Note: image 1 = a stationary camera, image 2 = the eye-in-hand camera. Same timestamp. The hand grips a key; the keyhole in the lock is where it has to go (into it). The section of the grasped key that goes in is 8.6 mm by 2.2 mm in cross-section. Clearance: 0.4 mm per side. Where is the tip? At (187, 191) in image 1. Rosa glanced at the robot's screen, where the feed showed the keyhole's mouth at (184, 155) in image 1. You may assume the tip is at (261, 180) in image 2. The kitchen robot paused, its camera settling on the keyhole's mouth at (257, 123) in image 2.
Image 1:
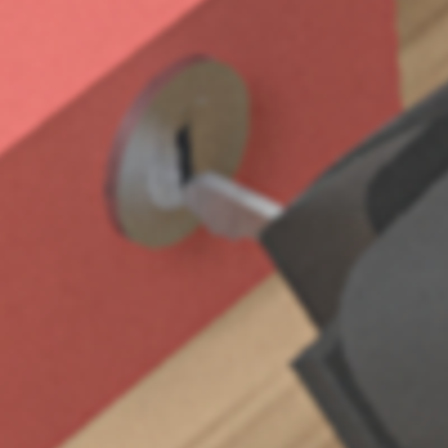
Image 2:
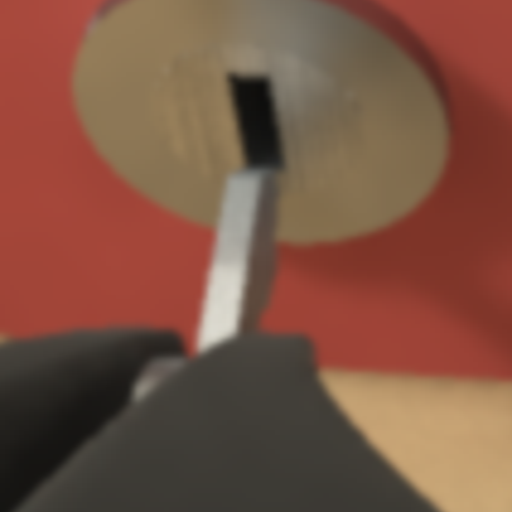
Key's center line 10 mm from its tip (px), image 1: (249, 222)
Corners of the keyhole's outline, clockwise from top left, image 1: (173, 132), (189, 120), (195, 177), (179, 189)
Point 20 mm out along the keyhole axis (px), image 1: (304, 213)
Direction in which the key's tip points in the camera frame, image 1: [-0.81, -0.42, 0.42]
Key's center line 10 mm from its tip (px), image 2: (241, 300)
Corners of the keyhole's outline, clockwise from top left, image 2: (226, 72), (270, 75), (286, 170), (245, 167)
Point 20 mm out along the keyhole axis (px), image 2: (197, 370)
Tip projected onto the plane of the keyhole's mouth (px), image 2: (261, 177)
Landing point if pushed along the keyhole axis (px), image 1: (185, 191)

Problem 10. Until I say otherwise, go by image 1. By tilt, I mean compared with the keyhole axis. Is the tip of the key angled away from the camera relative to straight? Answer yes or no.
no

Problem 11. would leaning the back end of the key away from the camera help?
no

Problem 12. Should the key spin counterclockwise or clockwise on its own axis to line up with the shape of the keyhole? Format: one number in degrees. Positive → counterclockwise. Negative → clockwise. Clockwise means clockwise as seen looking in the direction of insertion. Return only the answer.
-2.0

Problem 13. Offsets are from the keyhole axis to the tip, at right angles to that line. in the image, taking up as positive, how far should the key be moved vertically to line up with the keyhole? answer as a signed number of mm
+4 mm

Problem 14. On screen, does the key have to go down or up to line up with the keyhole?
Up

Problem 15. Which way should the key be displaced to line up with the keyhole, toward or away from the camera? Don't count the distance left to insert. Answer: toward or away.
toward

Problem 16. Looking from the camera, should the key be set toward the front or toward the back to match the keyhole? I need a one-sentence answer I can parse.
It should be set toward the front.

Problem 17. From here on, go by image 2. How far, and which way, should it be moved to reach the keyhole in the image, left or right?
1 mm left

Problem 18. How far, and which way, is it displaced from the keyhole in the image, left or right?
1 mm right
